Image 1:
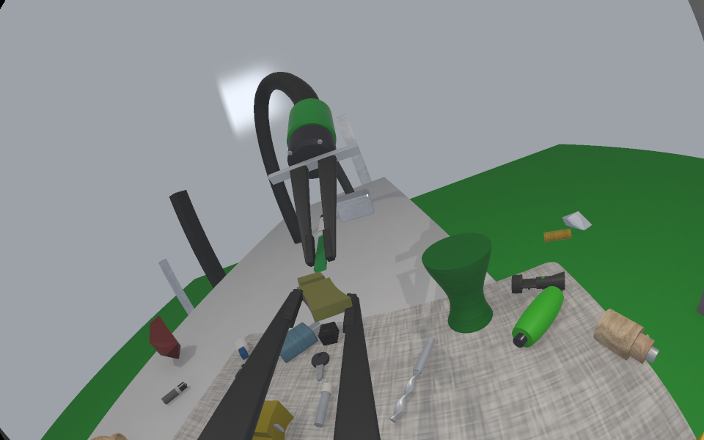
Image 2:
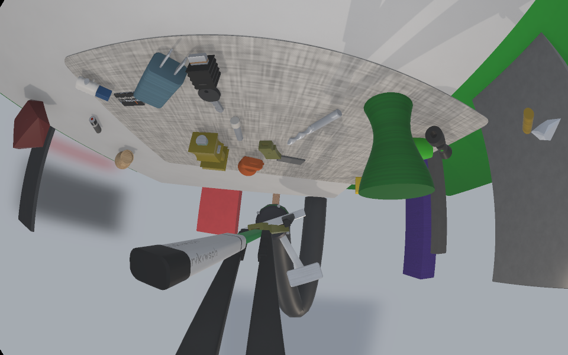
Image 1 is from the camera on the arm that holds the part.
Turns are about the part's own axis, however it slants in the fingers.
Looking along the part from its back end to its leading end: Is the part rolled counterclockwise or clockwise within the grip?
counterclockwise
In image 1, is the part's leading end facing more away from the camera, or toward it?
away
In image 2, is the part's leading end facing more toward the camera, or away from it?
toward
